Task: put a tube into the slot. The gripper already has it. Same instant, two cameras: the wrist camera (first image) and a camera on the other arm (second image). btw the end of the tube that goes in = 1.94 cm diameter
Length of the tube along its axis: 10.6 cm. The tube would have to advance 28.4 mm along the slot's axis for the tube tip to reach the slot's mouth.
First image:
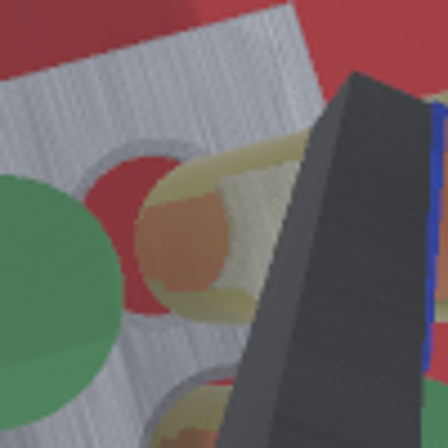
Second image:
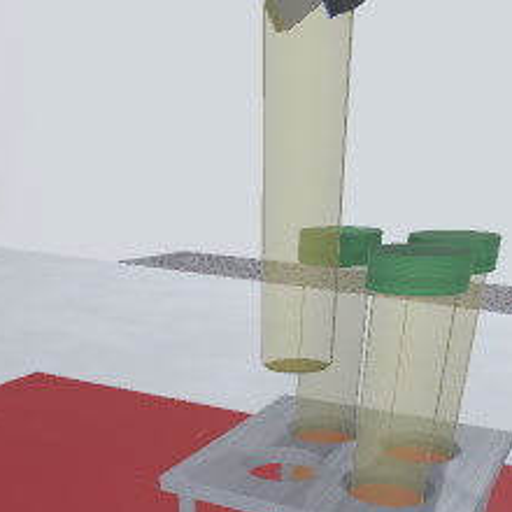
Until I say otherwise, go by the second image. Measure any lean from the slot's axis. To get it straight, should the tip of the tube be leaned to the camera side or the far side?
Lean it 2.5° to the far side.
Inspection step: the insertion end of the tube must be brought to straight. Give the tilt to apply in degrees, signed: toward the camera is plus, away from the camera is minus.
-2.5°
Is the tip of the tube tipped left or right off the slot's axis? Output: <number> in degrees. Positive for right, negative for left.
1.3
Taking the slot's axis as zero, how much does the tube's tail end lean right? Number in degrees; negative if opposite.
-1.3
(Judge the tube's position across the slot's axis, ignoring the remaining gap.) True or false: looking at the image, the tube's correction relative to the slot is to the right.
False
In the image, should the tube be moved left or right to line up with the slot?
Left
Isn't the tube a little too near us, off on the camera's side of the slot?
No
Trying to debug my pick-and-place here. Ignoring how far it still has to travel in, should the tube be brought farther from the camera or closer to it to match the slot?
Closer
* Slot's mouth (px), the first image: [160, 233]
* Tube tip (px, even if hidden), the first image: [215, 239]
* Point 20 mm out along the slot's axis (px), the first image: [201, 222]
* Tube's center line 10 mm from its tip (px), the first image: [244, 235]
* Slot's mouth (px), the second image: [283, 463]
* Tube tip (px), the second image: [296, 365]
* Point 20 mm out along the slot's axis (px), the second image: [286, 397]
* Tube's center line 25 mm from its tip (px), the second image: [299, 266]
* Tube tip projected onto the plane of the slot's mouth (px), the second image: [291, 461]
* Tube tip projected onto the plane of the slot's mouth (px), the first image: [154, 253]
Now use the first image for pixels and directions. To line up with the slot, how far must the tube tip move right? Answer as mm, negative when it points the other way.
0.7
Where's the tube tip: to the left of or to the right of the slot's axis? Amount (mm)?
0.7 mm left
